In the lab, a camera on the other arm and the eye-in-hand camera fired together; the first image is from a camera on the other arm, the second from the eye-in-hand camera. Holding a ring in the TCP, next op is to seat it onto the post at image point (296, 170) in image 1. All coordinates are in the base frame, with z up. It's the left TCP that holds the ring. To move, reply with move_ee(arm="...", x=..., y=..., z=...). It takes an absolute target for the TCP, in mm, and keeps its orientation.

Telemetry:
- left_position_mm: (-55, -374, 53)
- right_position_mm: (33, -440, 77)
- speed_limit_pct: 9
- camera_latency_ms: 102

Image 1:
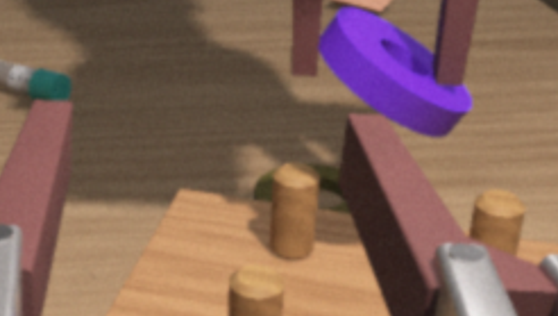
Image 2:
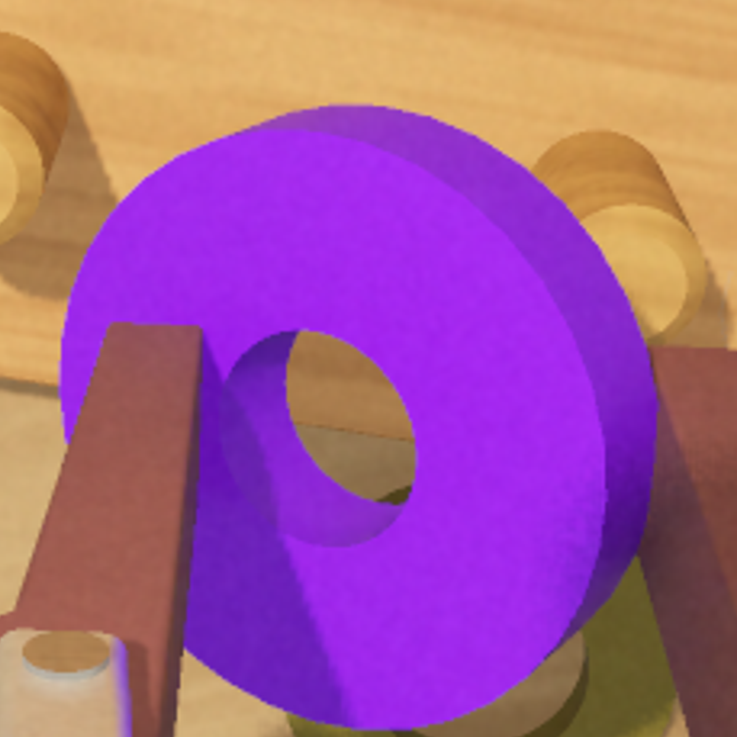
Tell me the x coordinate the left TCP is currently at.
-55
